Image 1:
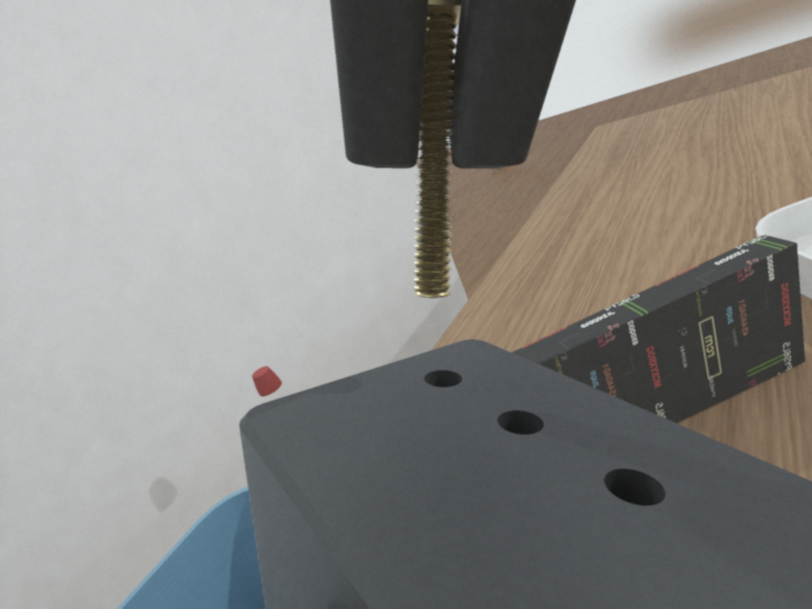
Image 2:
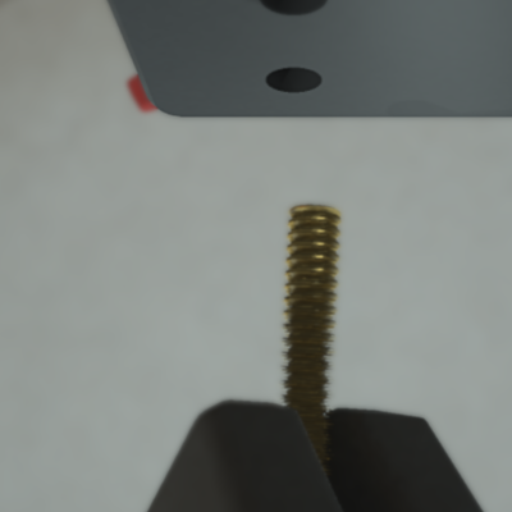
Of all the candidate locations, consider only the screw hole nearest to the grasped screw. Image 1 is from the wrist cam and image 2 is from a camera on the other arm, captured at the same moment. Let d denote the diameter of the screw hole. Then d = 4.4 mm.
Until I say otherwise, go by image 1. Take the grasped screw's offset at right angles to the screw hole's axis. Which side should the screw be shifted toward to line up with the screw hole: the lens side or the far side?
the far side

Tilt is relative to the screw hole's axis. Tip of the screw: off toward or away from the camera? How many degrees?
Toward, 4°

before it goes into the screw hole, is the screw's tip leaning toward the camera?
yes

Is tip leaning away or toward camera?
toward

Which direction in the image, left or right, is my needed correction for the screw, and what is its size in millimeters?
Right, 1.2 mm
